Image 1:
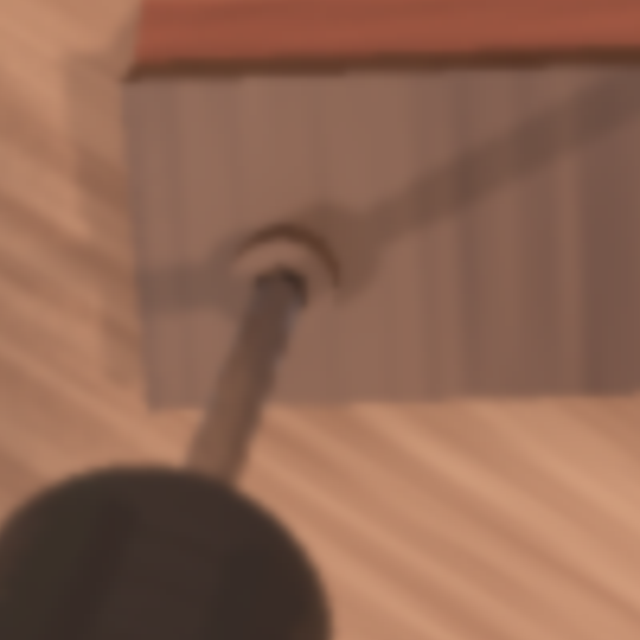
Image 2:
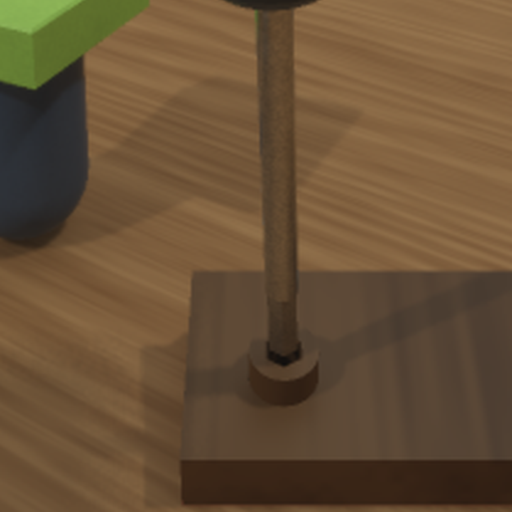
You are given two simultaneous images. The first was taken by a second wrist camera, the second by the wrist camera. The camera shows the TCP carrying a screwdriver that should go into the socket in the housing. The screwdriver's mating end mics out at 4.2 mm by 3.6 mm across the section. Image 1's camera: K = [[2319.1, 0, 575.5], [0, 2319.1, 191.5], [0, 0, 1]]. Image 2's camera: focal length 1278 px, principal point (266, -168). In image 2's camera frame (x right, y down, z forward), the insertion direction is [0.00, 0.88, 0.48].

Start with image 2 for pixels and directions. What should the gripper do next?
It's lined up and straight, so push it straight in.
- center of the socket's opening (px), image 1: (280, 292)
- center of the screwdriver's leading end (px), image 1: (277, 298)
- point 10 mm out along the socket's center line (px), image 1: (268, 331)
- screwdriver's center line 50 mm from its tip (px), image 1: (180, 553)
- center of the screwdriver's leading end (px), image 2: (283, 343)
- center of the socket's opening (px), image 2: (284, 350)
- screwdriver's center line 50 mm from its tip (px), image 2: (274, 27)
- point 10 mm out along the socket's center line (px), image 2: (284, 294)
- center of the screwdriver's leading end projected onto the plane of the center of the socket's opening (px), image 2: (283, 350)
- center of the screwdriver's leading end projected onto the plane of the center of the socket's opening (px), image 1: (279, 293)
